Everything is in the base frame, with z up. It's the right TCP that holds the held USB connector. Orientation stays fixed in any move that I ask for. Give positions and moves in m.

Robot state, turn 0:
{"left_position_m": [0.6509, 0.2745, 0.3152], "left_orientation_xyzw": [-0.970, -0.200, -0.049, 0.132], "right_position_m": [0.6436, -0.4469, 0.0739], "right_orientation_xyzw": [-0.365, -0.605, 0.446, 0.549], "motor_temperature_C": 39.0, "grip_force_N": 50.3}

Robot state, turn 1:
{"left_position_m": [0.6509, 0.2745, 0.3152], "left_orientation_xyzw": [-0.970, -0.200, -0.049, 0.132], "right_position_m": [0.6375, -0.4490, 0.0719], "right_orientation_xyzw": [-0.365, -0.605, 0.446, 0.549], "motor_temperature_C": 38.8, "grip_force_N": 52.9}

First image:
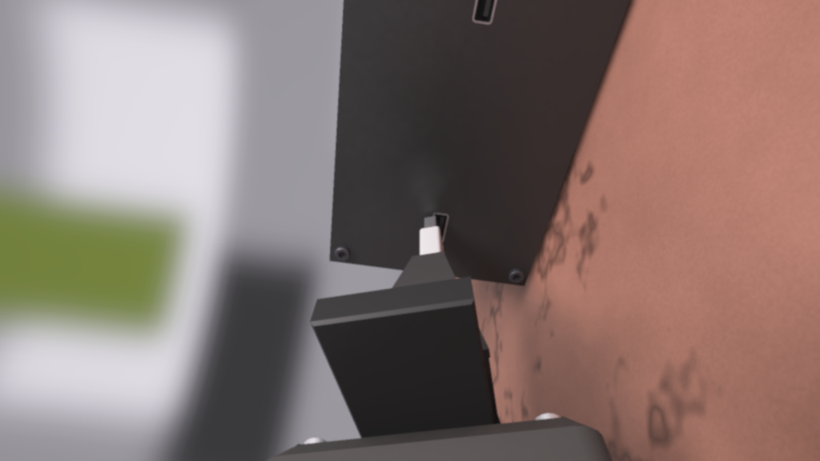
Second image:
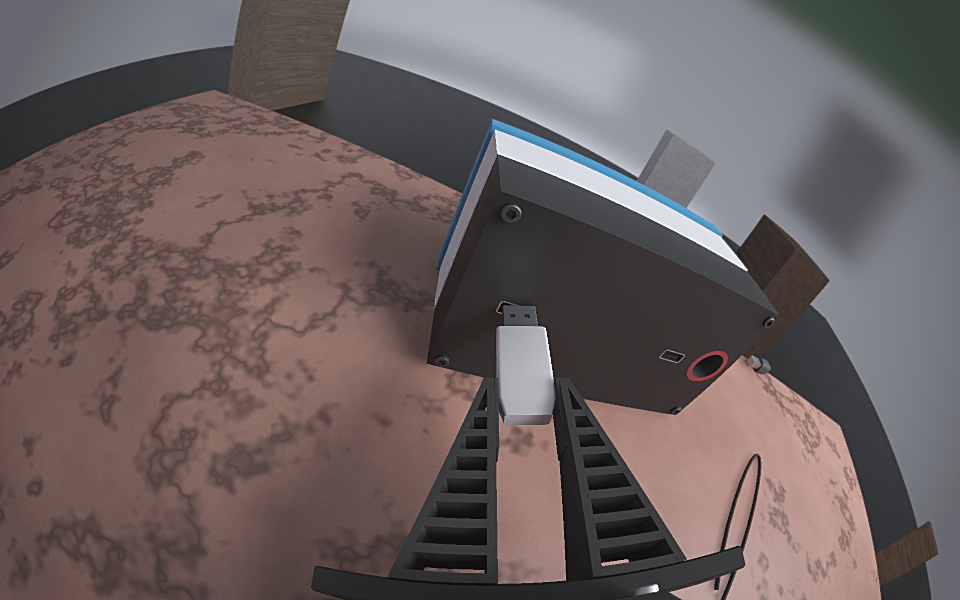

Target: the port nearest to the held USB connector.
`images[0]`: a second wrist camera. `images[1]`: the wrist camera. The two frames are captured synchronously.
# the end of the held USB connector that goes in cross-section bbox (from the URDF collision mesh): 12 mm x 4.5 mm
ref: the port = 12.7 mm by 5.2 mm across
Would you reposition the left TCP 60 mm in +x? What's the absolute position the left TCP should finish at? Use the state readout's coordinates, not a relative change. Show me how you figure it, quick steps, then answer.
Now at [0.6509, 0.2745, 0.3152]
Move by [0.0600, 0.0000, 0.0000]
x: 0.6509 + 0.0600 = 0.7109
y: 0.2745 + 0.0000 = 0.2745
z: 0.3152 + 0.0000 = 0.3152
Final answer: [0.7109, 0.2745, 0.3152]
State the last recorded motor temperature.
38.8 C
